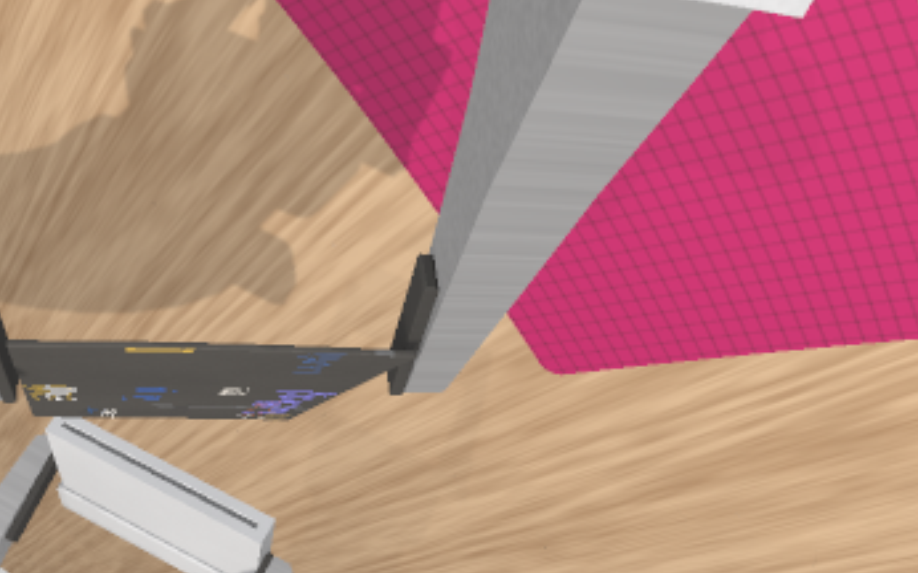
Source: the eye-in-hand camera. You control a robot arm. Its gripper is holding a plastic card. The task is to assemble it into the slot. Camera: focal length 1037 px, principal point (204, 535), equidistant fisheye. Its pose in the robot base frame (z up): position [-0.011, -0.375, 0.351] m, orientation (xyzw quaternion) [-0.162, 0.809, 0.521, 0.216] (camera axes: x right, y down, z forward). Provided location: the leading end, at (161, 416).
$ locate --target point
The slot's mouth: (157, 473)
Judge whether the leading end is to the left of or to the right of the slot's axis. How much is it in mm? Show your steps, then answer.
Leading end at (161, 416), slot at (157, 473)
Gap along the axis ≈ 31.8 mm
Pushed straight in, it lands at (167, 475)
Its miss has a component of 9.7 px to the right
Scale that way ≈ 4.18 px/mm
Offset = 9.7 / 4.18 = 2.3 mm
So: 2.3 mm right
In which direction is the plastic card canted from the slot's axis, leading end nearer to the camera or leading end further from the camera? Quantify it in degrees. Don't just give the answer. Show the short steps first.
Leading end at (161, 416)
50 mm back along its center line: (187, 383)
If it were straight, that would be at (149, 284)
The difference has a component of 92.1 px nearer to the camera
At about 5.14 px/mm, that's 92.1 / 5.14 = 17.9 mm
Its tail end leans asin(17.9 / 50) = 21° that way, so its leading end points further from the camera
So: 21 deg further
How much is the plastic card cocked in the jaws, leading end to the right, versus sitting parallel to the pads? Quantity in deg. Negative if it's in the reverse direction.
-7
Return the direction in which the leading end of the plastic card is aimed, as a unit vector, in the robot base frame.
[0.29, 0.91, -0.30]
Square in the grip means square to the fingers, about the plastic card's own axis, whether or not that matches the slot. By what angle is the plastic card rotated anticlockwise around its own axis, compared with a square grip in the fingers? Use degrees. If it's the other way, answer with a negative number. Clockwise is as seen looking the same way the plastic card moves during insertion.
-1
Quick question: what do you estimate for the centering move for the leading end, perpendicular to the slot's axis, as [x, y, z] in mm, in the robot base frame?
[2.3, 0.1, 0.8]
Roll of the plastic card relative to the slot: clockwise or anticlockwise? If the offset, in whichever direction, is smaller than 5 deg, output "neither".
Anticlockwise
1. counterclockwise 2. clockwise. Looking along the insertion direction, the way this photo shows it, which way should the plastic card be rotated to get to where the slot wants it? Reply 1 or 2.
2
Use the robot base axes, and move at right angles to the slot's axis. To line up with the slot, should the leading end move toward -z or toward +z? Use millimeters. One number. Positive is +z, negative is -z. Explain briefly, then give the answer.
Move to the right ≈ -2.3 mm, along [-0.79, -0.05, -0.61]
Move further from the camera ≈ 0.8 mm, along [0.61, -0.06, -0.79]
z: -2.3 × -0.61 + 0.8 × -0.79 = 0.8 mm
So: +0.8
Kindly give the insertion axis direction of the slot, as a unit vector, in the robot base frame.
[0.00, 1.00, -0.08]
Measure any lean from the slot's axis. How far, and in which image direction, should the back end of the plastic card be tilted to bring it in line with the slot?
5° to the left
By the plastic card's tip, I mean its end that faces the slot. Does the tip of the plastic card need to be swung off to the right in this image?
Yes.
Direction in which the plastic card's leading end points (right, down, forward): [-0.12, -0.01, 0.99]
